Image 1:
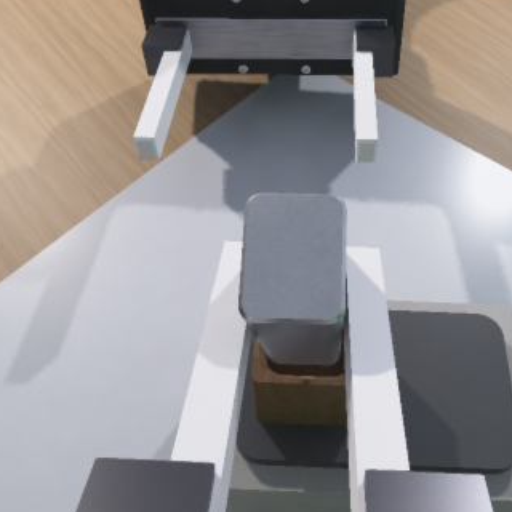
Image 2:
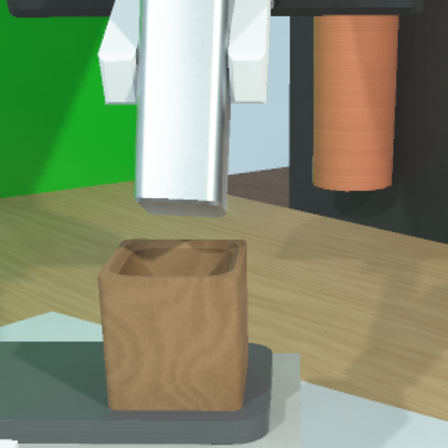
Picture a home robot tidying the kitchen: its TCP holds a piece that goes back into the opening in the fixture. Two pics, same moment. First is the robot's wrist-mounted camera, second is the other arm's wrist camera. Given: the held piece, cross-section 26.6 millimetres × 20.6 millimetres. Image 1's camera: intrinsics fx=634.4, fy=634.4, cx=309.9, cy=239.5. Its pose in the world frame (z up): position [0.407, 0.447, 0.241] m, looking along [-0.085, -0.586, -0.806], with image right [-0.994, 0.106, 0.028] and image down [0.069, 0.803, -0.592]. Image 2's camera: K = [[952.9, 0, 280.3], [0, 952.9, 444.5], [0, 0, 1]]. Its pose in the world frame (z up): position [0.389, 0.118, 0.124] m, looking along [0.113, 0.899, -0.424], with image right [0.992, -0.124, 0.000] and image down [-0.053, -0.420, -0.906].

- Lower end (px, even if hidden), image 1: (305, 319)
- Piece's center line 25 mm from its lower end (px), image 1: (301, 300)
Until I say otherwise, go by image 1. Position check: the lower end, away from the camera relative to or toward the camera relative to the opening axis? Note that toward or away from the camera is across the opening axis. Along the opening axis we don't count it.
Toward
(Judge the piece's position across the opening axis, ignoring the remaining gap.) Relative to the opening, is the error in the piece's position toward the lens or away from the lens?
Toward the lens
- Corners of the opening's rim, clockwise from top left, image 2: (133, 241), (233, 242), (225, 274), (112, 274)
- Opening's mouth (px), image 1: (309, 325)
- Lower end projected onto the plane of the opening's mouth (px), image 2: (183, 253)
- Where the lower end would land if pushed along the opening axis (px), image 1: (304, 336)
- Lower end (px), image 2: (181, 209)
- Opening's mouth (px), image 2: (176, 257)
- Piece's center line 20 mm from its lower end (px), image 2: (184, 126)
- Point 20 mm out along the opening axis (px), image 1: (311, 291)
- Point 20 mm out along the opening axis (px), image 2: (173, 174)
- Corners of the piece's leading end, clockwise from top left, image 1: (275, 276), (338, 278), (336, 363), (270, 361)
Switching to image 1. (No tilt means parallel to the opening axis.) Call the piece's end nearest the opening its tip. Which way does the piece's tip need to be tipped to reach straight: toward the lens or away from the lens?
Toward the lens, by 18.4°.
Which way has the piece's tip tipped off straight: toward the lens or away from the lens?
Away from the lens, by 18.4°.
